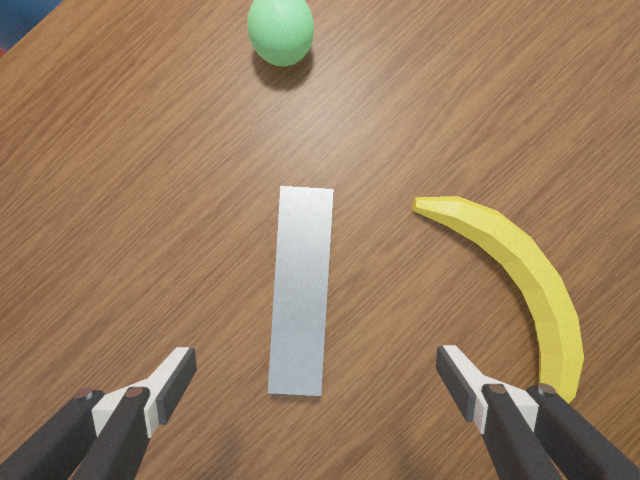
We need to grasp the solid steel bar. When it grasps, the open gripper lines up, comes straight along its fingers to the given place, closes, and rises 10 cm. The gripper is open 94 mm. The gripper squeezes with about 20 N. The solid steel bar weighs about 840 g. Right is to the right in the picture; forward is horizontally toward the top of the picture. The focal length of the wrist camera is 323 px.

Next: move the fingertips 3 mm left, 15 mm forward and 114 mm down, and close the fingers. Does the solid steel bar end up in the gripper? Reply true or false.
true
